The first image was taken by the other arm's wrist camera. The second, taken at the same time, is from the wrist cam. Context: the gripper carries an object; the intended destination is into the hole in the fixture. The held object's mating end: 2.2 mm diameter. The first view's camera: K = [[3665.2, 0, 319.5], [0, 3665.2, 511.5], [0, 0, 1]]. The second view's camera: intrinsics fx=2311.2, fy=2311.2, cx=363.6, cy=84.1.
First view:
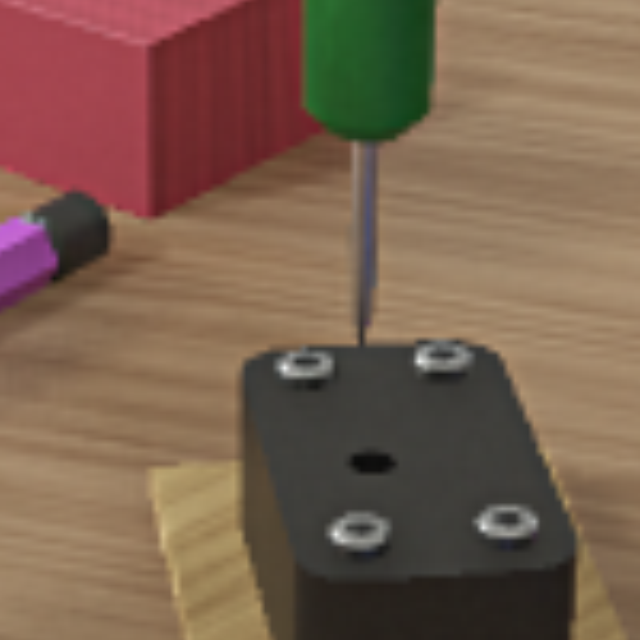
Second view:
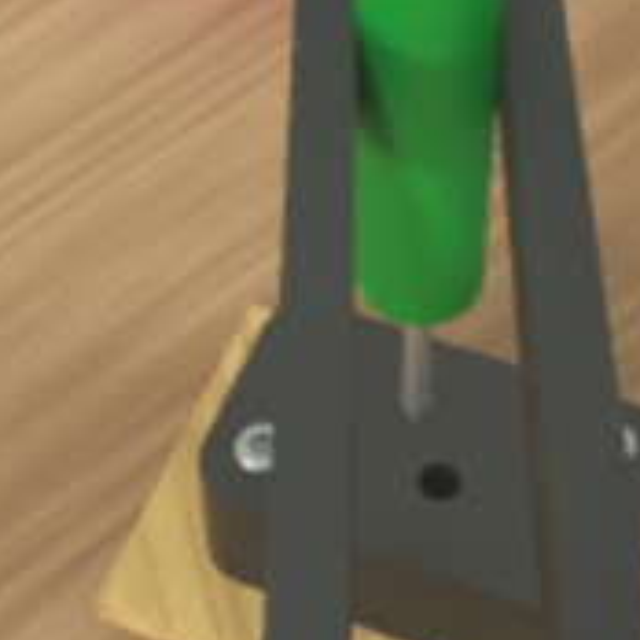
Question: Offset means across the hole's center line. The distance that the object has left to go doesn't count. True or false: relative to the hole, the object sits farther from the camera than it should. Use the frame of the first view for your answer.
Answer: True

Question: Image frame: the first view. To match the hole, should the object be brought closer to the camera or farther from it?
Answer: Closer

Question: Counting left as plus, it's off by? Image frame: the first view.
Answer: 1 mm

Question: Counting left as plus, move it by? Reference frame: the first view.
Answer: -1 mm

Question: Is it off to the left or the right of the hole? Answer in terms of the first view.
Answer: left
